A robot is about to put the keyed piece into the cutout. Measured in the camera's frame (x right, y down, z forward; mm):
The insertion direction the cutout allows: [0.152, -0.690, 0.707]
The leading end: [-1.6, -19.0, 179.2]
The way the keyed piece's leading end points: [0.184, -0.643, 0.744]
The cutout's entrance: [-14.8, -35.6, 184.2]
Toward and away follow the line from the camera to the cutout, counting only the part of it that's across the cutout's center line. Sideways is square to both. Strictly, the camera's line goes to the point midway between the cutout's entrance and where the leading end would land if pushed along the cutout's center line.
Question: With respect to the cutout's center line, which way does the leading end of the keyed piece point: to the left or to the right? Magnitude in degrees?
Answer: 3 deg right
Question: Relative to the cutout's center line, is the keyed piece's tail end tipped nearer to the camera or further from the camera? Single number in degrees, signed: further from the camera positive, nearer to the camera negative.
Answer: -3
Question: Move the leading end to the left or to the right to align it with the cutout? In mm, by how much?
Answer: 17.0 mm left
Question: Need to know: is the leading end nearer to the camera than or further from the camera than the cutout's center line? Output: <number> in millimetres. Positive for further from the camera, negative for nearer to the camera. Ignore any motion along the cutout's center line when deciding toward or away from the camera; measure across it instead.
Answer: 3.8
